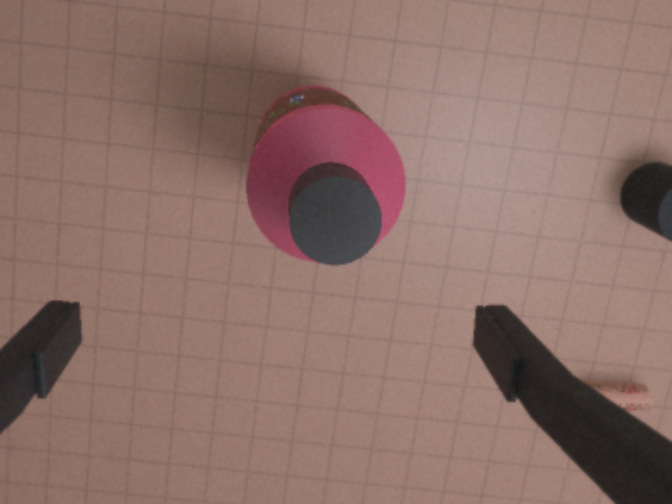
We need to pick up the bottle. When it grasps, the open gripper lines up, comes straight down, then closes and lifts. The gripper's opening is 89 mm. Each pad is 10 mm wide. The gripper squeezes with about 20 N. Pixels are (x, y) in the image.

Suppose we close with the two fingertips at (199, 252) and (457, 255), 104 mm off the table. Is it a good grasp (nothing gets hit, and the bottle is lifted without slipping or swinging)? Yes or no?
No
